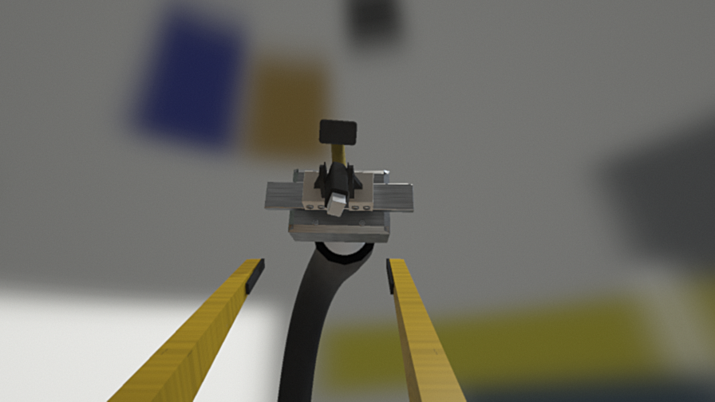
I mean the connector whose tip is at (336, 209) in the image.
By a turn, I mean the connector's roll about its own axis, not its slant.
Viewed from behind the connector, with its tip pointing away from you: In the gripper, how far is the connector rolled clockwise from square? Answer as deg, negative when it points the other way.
-19
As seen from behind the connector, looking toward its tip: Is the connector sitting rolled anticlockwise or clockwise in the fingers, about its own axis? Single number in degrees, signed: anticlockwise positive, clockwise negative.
19
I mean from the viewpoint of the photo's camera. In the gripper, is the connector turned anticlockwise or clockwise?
Clockwise
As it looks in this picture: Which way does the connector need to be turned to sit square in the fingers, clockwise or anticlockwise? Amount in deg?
19° anticlockwise
